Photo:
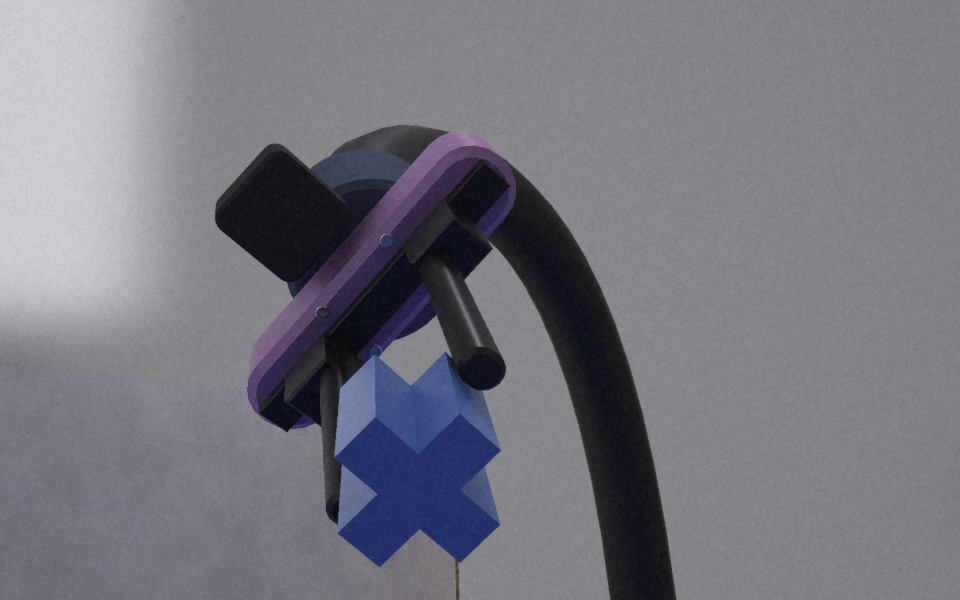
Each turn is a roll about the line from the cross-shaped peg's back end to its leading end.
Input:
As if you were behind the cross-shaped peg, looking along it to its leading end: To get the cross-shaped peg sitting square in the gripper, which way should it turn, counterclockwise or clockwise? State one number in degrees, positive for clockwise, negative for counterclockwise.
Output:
2.9
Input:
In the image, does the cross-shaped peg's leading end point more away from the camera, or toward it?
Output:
toward
